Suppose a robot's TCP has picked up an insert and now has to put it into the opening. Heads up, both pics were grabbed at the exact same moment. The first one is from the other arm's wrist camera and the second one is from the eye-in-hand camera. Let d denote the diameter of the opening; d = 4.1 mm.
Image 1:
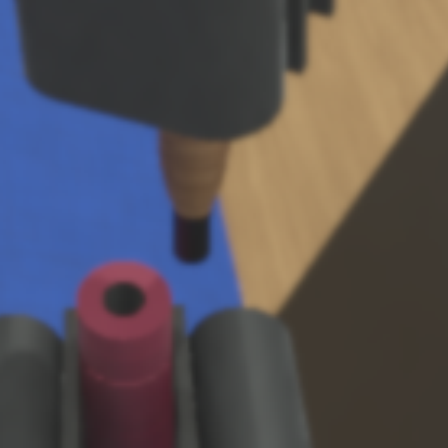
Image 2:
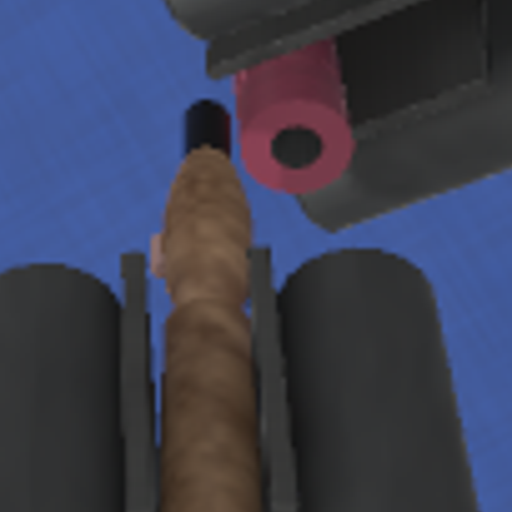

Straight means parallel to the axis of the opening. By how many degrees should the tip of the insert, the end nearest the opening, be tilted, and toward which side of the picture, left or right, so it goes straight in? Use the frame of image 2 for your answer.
2° to the left
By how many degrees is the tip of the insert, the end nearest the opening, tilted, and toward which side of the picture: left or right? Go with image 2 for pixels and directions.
2° to the right
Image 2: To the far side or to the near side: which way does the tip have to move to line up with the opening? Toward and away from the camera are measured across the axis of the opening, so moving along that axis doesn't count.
far side
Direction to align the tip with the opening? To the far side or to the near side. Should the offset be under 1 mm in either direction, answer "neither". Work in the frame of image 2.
far side
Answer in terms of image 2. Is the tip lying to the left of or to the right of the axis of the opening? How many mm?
left, 7 mm
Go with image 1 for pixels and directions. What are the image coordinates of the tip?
[191, 251]
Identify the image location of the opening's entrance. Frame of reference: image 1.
[123, 299]
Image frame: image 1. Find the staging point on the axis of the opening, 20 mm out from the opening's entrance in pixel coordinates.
[117, 131]
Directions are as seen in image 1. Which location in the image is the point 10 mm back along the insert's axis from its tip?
[193, 168]
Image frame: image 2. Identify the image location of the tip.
[206, 118]
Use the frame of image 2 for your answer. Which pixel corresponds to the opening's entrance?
[296, 147]
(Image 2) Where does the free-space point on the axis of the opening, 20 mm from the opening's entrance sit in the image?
[323, 334]
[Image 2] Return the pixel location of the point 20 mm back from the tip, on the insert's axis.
[208, 304]
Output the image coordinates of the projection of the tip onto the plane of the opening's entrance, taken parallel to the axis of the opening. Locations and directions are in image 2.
[206, 110]
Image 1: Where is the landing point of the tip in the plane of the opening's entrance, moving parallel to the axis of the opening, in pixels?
[191, 258]
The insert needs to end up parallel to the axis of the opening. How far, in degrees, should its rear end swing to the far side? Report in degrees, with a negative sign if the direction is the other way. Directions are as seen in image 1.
-2
